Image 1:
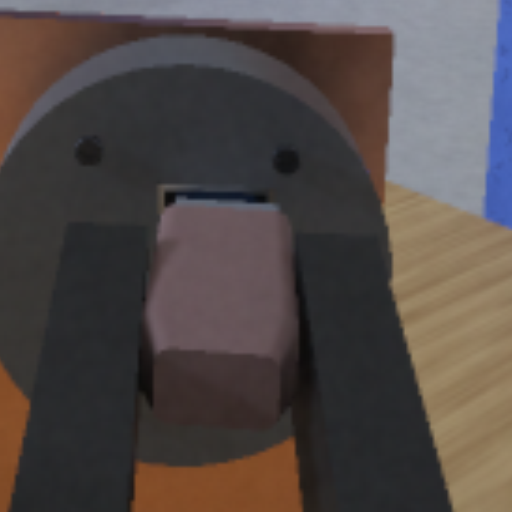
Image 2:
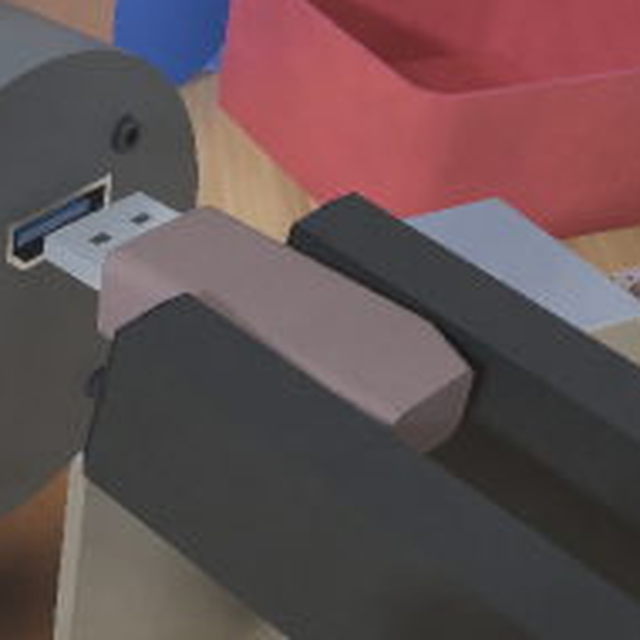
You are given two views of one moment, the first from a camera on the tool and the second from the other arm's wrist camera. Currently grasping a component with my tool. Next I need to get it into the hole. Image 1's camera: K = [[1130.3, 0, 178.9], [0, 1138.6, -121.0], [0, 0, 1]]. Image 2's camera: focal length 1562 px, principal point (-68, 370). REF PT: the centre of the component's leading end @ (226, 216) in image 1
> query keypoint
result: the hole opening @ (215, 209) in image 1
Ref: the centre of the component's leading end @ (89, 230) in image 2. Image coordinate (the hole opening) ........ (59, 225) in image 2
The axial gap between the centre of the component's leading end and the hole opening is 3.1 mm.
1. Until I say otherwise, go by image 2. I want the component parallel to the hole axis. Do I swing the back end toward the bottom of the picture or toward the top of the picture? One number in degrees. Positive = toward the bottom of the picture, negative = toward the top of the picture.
-2
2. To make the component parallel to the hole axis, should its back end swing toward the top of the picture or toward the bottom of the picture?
up
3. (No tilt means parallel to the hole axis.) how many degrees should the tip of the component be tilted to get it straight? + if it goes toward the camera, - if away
+2°
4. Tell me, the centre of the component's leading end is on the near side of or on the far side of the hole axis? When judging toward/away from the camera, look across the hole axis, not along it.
far side
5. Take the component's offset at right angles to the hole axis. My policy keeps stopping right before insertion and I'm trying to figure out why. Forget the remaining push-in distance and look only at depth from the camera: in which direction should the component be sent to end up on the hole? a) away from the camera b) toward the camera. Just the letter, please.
b
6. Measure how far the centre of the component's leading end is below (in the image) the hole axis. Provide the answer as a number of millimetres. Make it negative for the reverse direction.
-1.1
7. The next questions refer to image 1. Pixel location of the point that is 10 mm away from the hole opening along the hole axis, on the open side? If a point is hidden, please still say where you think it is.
(217, 239)
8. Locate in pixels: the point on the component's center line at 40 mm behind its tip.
(216, 377)
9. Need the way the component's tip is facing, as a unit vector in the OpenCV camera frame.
[0.06, -0.11, 0.99]
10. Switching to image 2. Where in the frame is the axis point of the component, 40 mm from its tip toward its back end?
(405, 413)
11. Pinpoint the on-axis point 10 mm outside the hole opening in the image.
(131, 263)
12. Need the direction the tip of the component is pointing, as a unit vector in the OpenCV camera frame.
[-0.65, -0.47, 0.59]
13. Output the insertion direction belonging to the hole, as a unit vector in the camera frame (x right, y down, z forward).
[-0.70, -0.44, 0.56]
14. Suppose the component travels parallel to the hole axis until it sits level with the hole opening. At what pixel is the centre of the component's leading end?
(67, 218)
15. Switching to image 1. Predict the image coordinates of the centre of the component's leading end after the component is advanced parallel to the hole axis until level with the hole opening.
(225, 207)
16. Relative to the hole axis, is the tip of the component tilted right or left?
right
